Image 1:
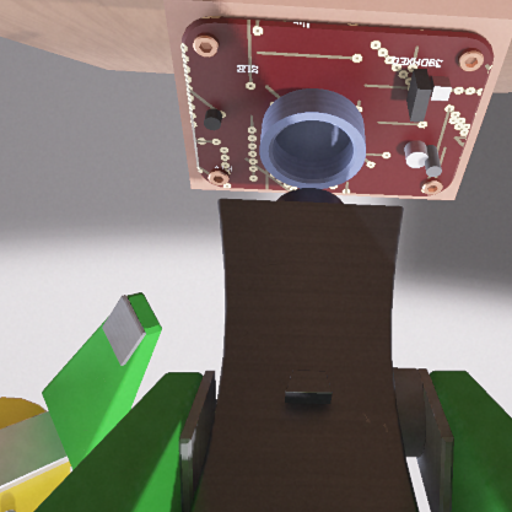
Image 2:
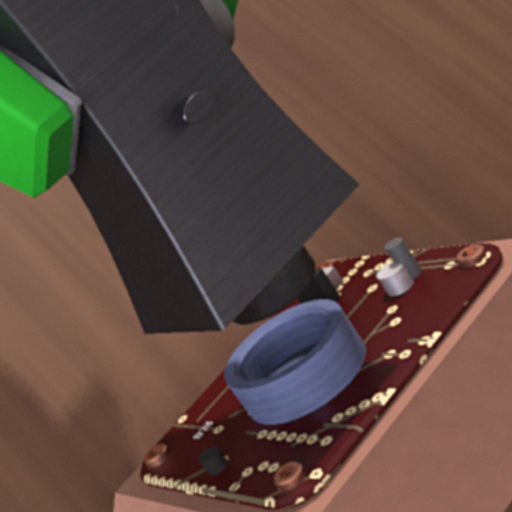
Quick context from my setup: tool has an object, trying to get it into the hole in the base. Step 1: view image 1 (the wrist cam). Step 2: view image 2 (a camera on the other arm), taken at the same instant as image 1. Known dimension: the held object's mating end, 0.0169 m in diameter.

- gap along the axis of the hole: 11.1 mm
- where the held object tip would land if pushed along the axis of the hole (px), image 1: (309, 176)
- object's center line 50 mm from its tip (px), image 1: (304, 460)
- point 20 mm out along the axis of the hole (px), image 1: (311, 223)
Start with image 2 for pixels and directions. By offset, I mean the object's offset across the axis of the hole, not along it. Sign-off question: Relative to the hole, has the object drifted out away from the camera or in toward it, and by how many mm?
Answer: In toward the camera, 6.3 mm
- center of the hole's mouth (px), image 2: (281, 343)
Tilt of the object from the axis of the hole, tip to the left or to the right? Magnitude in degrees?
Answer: 0°
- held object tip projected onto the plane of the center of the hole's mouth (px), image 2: (308, 343)
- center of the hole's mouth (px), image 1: (312, 153)
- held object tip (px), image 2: (273, 293)
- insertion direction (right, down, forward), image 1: [0.00, -0.71, 0.70]
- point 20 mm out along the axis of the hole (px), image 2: (219, 253)
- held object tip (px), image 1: (309, 212)
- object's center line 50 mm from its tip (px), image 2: (97, 39)
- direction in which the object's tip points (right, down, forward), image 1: [0.00, -0.71, 0.71]
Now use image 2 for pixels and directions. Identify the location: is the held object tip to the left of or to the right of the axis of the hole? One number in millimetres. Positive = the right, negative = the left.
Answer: 3.7
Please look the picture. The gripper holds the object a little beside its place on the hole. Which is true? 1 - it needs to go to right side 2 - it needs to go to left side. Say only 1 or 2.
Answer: 2
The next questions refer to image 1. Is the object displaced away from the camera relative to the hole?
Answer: Yes
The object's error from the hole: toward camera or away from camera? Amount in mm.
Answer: Away from camera, 7.3 mm.
